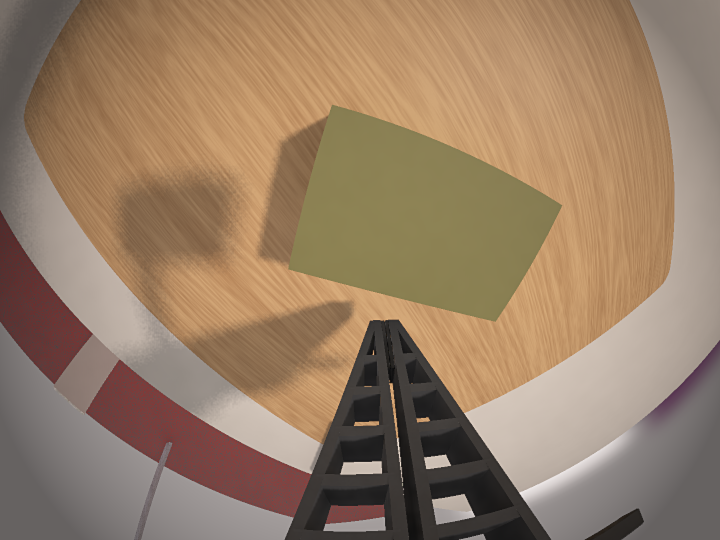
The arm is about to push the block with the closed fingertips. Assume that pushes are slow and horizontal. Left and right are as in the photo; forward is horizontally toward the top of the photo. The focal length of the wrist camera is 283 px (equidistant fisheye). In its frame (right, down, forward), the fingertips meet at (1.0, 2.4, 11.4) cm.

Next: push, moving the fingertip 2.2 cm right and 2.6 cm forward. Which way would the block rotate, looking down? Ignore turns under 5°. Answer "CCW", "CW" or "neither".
CCW

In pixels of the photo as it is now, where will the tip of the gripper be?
(446, 273)
